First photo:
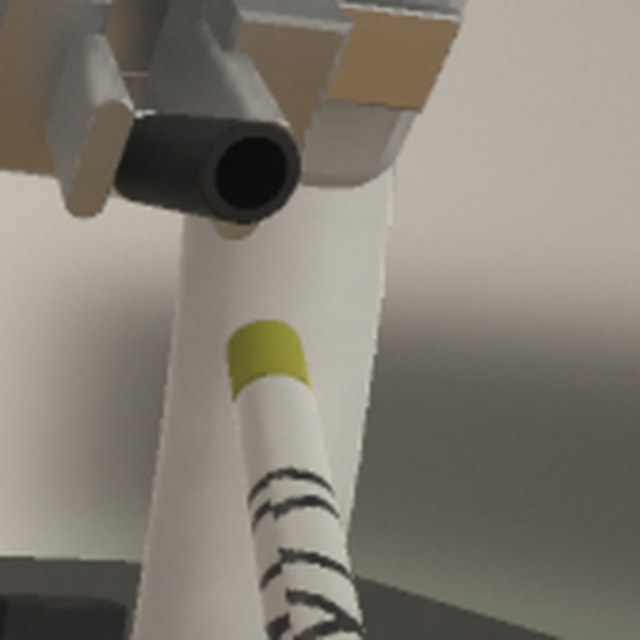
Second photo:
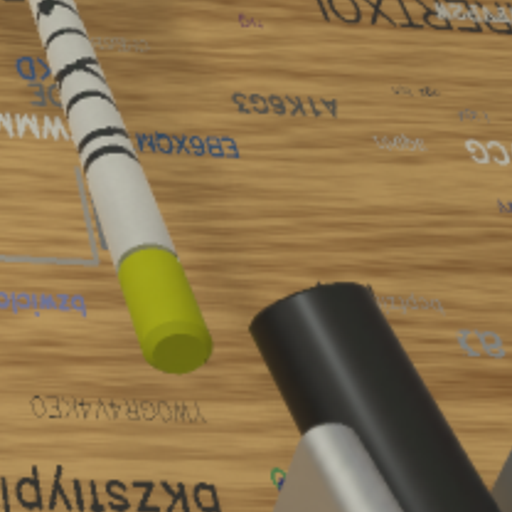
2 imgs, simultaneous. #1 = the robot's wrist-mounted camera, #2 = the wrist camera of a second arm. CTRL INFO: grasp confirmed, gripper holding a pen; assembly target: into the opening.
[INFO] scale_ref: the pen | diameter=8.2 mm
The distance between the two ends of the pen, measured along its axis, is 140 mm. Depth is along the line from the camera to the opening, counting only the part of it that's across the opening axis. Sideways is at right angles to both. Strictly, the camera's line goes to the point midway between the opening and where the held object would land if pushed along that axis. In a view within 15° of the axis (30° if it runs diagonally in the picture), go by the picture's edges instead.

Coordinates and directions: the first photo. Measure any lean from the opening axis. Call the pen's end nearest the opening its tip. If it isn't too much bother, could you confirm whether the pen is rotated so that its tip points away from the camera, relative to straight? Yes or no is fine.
Yes
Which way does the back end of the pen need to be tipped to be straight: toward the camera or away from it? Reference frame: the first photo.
The back end needs to be tipped away from the camera.
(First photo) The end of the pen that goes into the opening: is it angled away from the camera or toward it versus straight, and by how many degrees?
Away from the camera, 14°
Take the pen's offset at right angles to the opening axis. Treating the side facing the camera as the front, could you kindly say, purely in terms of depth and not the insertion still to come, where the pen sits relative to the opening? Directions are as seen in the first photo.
Behind it
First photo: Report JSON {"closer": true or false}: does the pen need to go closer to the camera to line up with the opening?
{"closer": true}
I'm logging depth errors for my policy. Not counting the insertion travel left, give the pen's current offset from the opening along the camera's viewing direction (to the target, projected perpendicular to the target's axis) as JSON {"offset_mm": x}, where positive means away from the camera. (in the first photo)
{"offset_mm": 7.0}
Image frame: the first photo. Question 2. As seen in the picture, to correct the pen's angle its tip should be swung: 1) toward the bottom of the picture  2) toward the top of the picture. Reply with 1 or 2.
1
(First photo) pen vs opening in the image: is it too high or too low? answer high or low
low
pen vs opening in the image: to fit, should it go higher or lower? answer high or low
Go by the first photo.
high
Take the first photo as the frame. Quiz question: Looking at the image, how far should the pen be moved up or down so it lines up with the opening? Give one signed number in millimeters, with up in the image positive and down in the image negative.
+19.2 mm
